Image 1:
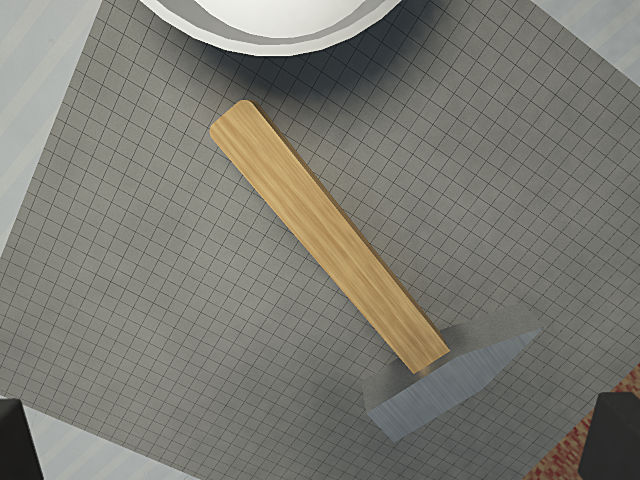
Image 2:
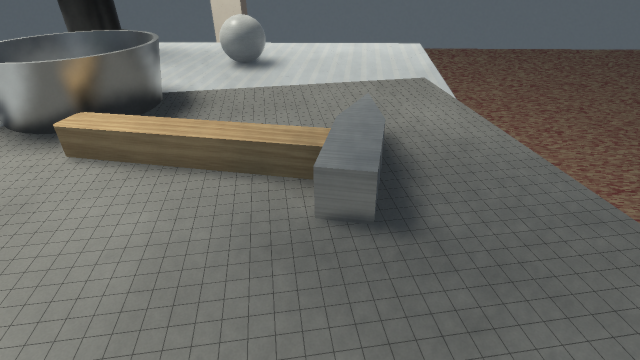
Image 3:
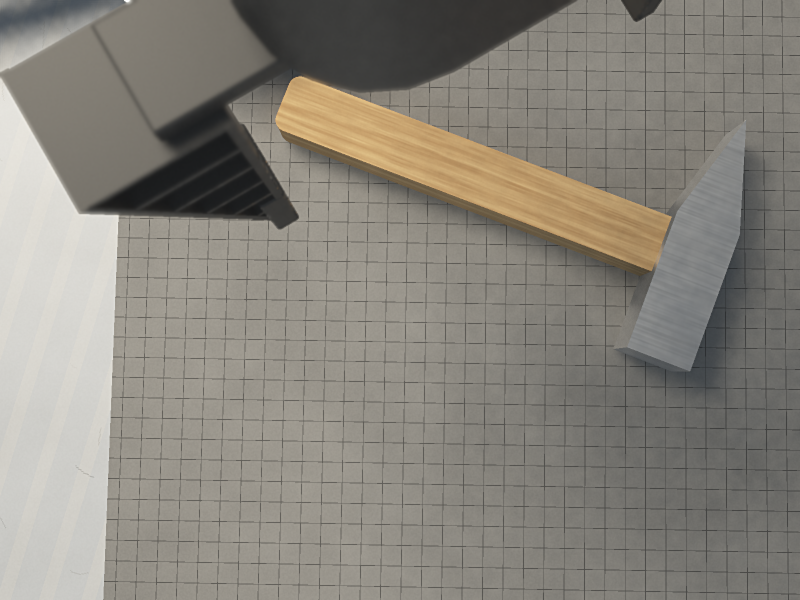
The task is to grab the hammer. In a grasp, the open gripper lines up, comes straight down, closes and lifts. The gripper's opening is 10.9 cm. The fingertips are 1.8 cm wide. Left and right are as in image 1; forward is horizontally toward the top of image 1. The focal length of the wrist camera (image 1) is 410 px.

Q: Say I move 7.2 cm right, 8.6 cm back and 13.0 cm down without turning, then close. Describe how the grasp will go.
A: It's held firmly, and lifts cleanly.

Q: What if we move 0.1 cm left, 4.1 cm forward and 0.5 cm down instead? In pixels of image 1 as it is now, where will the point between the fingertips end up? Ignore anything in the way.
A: (308, 232)

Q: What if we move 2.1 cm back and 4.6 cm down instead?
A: (313, 374)
